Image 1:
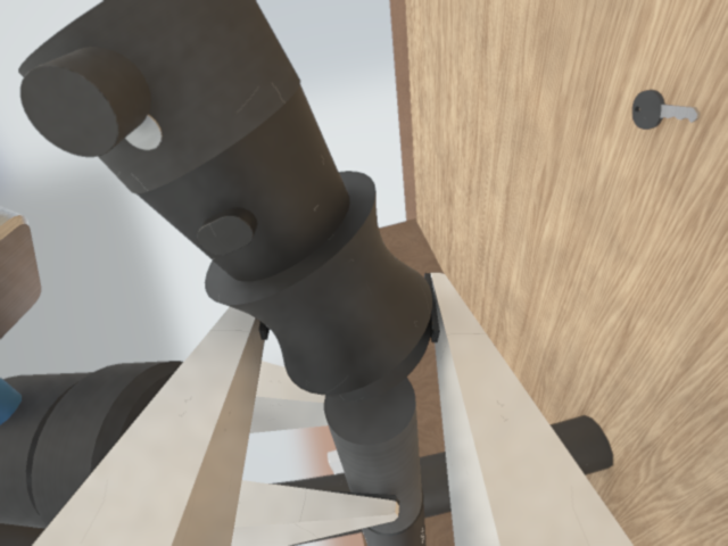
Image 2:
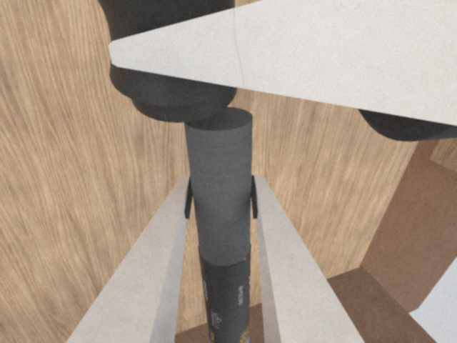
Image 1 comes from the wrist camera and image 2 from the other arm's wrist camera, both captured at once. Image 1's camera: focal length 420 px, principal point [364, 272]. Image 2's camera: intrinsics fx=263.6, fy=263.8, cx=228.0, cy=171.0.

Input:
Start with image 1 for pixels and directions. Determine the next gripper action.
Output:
Swing the held piece's rear end 19.4 degrees right and 5.5 degrees closer to the camera, pivoting on its leading end. Move the held piece 2.6 mm left and 9.7 mm closer to the camera. Then push it straight on.
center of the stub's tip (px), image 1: [369, 400]
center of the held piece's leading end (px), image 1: [369, 343]
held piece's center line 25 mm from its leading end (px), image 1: [318, 273]
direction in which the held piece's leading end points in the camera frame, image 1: [0.45, 0.70, 0.56]
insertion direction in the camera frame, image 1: [0.12, 0.74, 0.66]
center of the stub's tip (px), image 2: [218, 117]
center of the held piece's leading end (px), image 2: [184, 88]
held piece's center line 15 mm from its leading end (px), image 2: [176, 39]
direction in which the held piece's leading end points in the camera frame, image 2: [0.01, 0.62, 0.78]
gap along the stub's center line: 9.8 mm
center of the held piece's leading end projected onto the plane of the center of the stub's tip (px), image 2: [188, 118]
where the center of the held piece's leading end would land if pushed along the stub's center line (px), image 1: [373, 366]

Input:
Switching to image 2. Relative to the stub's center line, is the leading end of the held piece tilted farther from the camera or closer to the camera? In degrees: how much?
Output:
20.1 degrees farther
